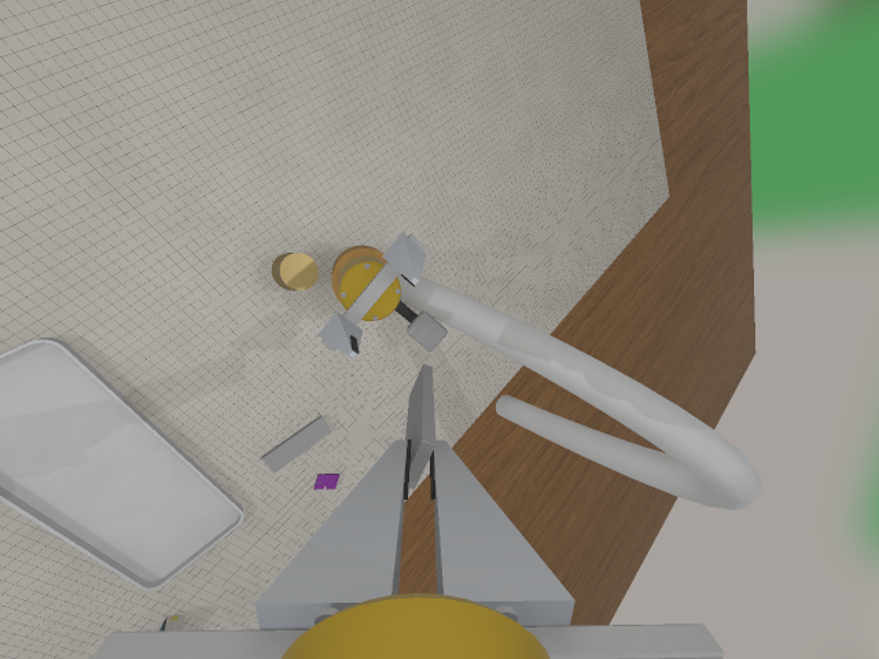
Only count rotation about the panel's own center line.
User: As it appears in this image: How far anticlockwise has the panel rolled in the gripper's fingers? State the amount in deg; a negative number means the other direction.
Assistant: -21
